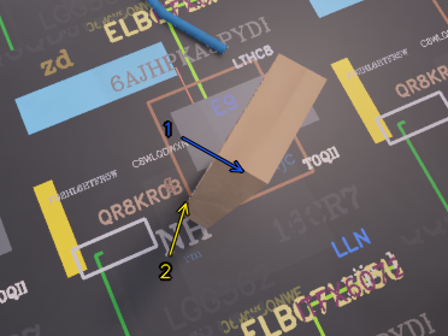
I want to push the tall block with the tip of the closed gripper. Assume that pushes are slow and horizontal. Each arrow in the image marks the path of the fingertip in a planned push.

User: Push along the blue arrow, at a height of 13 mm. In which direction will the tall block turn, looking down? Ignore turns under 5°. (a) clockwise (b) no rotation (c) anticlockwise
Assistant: a
